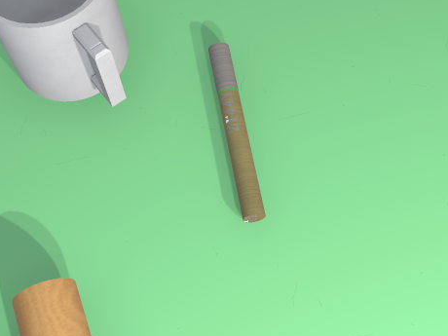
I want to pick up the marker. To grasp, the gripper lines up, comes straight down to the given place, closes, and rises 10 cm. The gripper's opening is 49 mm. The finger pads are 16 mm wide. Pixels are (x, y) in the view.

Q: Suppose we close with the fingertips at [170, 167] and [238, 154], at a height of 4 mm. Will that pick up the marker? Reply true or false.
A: false
